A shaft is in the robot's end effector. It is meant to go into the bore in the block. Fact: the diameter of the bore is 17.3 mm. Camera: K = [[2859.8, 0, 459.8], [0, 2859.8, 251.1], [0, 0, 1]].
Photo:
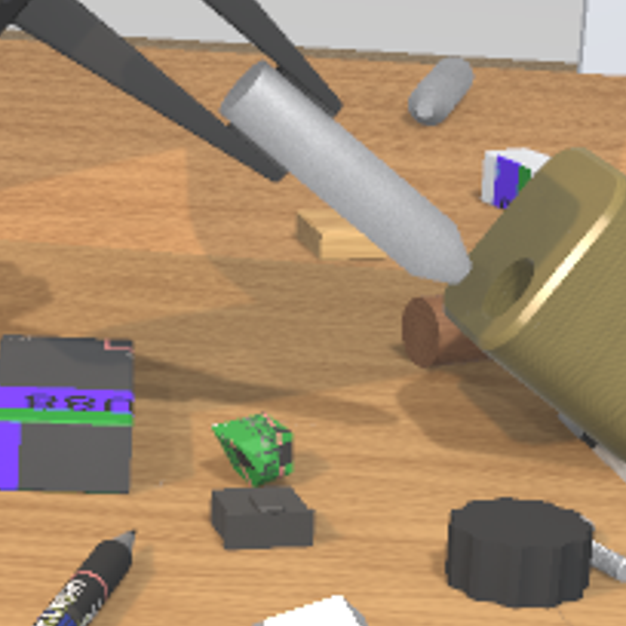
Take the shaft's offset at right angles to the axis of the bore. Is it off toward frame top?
No
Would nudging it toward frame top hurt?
No
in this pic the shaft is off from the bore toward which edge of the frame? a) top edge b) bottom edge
b
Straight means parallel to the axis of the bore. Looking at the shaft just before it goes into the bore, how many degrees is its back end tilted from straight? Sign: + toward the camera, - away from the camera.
-6.1°
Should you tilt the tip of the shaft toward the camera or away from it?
away
